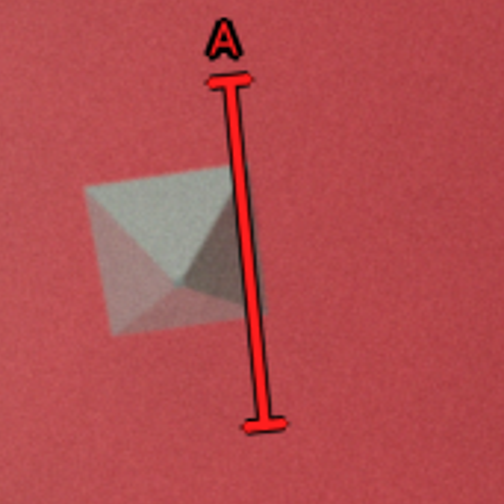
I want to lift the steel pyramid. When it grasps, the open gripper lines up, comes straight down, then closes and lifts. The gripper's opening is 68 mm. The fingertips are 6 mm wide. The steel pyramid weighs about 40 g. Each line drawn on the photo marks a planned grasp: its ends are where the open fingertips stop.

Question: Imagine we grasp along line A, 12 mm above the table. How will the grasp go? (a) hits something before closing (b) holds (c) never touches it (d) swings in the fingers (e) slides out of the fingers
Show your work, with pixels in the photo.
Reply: Open fingertips: [229, 81] and [264, 425]
Way in: clear.
Between the pads: nothing. They close 5 mm short of it.
Answer: c
